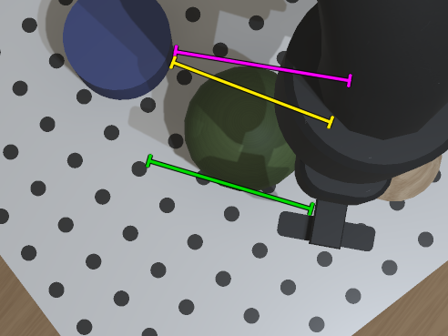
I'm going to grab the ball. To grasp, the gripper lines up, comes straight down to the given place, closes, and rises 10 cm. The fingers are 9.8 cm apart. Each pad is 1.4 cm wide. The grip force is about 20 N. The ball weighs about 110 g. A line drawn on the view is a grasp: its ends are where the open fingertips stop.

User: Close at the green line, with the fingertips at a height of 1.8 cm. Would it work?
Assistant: No.
